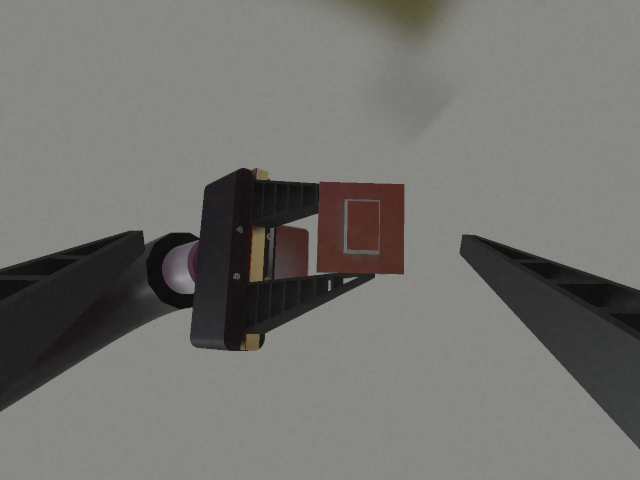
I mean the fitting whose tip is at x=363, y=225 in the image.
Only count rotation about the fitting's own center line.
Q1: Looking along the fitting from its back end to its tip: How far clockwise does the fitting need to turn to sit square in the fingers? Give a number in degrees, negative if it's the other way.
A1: 0
